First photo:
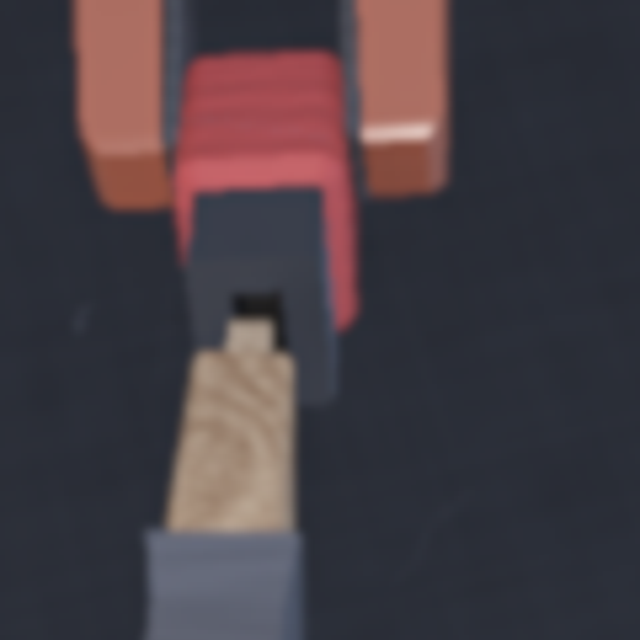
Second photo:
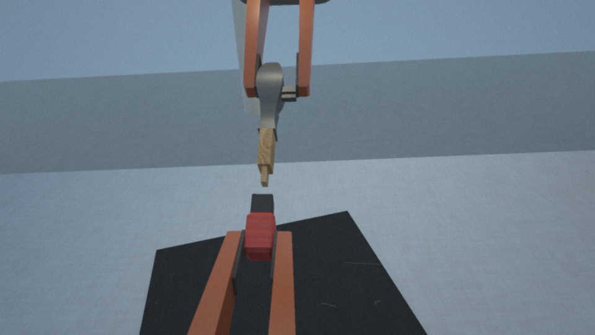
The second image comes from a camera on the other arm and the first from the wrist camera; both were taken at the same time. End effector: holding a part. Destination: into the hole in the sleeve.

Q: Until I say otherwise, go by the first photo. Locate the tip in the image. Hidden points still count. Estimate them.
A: (251, 359)
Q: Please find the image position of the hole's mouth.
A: (261, 334)
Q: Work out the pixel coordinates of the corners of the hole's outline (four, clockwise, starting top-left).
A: (231, 294), (281, 291), (290, 372), (240, 375)
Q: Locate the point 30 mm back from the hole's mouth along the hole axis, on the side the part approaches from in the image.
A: (246, 597)
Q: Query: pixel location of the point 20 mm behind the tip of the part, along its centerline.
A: (235, 518)
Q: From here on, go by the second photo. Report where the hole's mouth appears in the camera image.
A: (263, 200)
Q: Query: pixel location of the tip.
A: (264, 184)
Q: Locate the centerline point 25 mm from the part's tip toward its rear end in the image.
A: (267, 143)
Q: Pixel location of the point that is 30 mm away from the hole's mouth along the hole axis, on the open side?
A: (266, 152)
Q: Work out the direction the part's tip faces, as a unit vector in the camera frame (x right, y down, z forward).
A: [-0.02, 0.89, -0.46]
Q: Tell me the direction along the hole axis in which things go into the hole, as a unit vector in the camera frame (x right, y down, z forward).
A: [-0.01, 0.85, -0.53]
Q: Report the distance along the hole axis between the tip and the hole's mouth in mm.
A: 7.4 mm
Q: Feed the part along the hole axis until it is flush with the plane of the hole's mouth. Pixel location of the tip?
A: (263, 197)
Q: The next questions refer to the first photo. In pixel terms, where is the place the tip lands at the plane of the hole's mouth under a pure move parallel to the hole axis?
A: (255, 300)
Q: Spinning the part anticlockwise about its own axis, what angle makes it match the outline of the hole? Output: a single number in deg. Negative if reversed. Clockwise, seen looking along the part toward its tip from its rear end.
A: 4
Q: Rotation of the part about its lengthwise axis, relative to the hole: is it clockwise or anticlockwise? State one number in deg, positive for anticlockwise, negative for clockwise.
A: -4
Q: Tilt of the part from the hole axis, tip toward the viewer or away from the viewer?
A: Away
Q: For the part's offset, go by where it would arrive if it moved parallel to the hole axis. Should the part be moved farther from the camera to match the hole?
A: Yes
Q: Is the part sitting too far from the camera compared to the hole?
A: No
